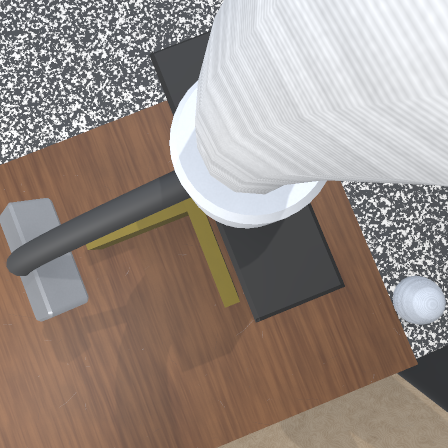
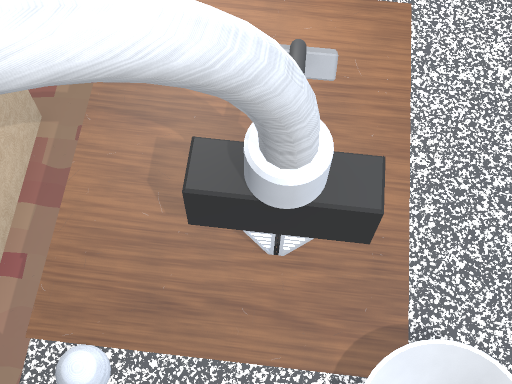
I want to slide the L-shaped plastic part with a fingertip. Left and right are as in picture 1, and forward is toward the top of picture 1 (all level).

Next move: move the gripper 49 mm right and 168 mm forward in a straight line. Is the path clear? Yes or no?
No
